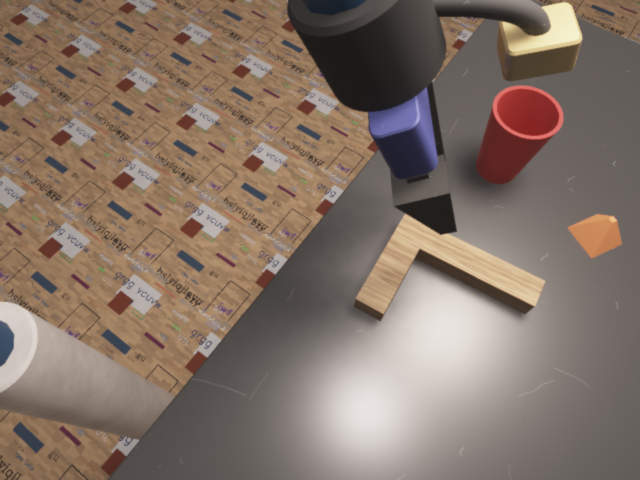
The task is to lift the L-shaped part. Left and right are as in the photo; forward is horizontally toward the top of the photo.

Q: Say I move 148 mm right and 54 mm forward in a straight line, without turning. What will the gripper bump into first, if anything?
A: The cup
